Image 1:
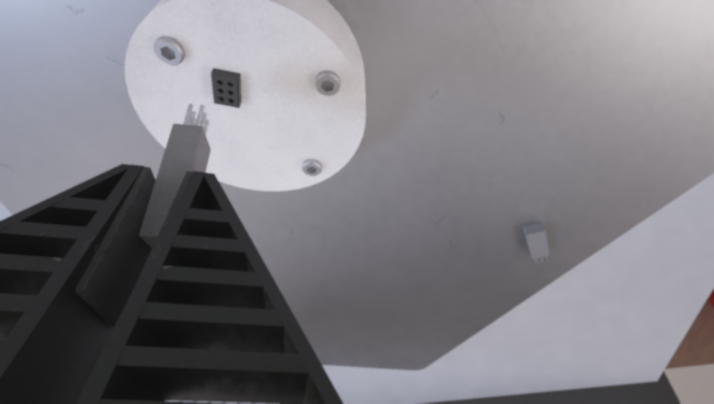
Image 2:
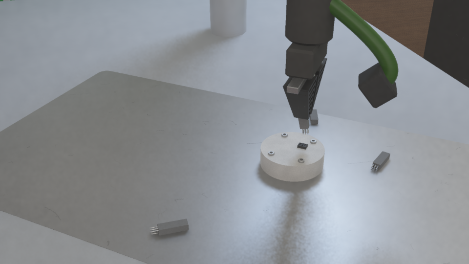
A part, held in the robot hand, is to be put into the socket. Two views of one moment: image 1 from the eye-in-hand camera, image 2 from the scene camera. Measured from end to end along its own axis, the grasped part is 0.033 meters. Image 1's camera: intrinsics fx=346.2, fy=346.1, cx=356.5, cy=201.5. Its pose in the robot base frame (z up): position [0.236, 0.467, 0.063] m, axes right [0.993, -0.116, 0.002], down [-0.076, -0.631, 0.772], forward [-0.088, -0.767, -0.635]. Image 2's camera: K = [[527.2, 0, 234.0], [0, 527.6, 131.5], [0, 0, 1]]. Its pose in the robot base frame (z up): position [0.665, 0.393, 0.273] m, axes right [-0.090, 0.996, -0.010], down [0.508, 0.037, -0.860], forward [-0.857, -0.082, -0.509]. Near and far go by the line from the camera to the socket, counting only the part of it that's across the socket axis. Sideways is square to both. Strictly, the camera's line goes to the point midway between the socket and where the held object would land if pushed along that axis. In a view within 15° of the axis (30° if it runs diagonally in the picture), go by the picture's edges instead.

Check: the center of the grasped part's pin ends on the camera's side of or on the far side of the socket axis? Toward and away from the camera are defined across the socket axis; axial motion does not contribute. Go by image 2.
far side
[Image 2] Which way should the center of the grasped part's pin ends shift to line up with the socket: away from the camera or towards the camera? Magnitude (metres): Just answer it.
towards, 0.0024 m
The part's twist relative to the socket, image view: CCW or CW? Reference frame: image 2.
CCW
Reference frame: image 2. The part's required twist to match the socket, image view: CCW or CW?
CW
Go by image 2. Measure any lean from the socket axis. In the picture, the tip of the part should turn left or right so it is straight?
left
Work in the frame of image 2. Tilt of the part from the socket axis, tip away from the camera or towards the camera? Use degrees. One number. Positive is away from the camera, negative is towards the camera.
-1
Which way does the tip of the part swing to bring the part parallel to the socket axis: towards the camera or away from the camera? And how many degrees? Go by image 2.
away, 1°
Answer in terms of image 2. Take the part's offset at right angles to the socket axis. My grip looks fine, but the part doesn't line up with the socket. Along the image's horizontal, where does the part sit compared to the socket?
To the right of it.
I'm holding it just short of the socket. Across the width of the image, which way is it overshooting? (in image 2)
To the right.
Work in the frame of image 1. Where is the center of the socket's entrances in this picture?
(225, 92)
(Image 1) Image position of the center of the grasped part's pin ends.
(199, 112)
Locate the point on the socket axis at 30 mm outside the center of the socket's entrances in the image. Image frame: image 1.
(191, 173)
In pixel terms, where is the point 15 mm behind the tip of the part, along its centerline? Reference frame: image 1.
(185, 165)
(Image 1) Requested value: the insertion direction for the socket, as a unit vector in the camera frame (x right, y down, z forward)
[0.00, -0.77, 0.64]
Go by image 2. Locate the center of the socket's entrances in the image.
(302, 144)
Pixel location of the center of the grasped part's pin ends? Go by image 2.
(305, 133)
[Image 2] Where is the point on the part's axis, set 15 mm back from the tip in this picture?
(303, 120)
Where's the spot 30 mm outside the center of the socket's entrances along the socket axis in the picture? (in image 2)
(304, 119)
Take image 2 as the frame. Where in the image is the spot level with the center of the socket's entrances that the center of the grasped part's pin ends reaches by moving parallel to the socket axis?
(305, 143)
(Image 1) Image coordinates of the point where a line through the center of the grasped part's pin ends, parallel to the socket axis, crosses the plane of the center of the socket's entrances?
(213, 84)
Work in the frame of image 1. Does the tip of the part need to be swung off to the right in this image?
Yes.
